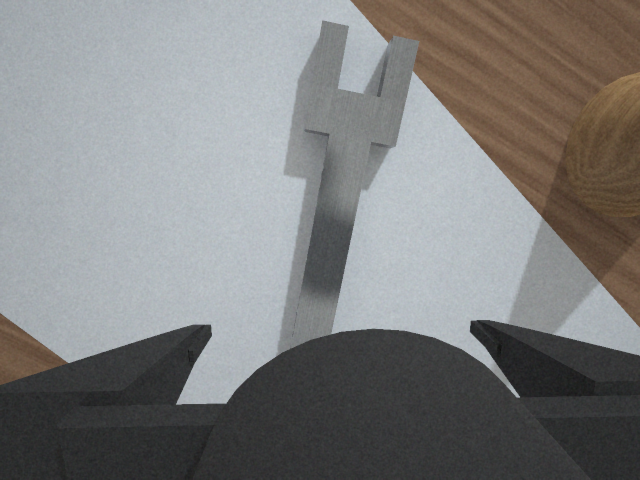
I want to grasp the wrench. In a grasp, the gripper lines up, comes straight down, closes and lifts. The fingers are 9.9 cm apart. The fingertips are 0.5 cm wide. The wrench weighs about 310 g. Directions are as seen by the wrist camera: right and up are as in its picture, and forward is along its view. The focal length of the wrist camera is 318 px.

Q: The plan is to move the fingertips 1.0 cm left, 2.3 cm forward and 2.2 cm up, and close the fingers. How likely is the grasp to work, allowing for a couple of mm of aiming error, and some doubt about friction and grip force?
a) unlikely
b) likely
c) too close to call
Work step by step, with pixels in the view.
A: Open fingertips: [206, 267] and [423, 264]
Their height above the table: 0.4 cm
Way in: clear.
The fingers overlap it by 0.6 cm from their tips.
Width at the pads: 1.7 cm
Once gripped, the pads press on it about 10° from head-on.
Weight: about 310 g
Center of mass: [325, 261], 0.3 cm horizontally from the middle of where it's gripped
The pads can hold that.
Answer: b

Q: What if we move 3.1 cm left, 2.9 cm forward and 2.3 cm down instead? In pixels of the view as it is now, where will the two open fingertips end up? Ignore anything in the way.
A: [166, 360] and [375, 356]

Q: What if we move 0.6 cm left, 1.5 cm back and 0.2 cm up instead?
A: [180, 336] and [474, 331]

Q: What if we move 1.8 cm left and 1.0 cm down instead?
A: [163, 356] and [422, 351]

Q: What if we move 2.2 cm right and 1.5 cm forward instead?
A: [275, 320] and [504, 316]

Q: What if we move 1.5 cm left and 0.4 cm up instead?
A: [173, 319] and [431, 315]

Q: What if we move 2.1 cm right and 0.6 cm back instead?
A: [265, 334] and [534, 329]

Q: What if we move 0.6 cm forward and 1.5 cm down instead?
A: [216, 364] and [462, 359]
